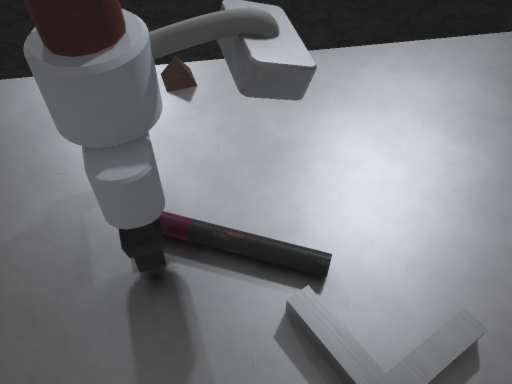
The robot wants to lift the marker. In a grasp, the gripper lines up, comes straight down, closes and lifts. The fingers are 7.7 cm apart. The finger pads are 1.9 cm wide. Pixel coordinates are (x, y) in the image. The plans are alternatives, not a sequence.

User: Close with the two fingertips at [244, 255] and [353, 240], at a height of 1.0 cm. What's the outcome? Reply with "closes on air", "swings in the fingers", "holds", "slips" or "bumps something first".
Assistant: bumps something first

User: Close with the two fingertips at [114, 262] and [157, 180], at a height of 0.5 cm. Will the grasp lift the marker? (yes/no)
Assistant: yes

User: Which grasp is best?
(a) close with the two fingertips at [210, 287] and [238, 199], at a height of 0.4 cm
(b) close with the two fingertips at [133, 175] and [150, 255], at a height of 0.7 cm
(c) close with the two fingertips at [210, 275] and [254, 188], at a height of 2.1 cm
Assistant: (a)

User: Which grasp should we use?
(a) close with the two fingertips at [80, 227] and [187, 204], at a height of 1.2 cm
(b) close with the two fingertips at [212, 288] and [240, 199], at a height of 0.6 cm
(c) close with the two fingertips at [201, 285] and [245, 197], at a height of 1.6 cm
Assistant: (b)

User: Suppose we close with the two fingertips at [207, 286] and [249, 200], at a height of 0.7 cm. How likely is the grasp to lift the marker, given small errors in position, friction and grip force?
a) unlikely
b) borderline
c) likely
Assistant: c
